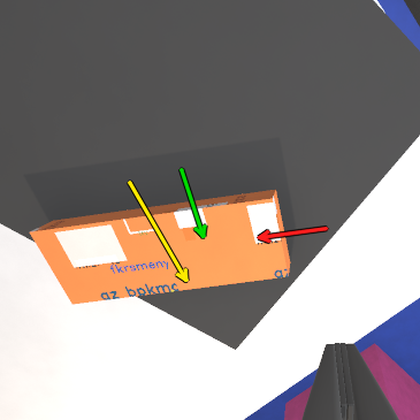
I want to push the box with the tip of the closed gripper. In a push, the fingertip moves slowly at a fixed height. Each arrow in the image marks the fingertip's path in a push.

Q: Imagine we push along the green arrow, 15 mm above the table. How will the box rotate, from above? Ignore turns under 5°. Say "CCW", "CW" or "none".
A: CW
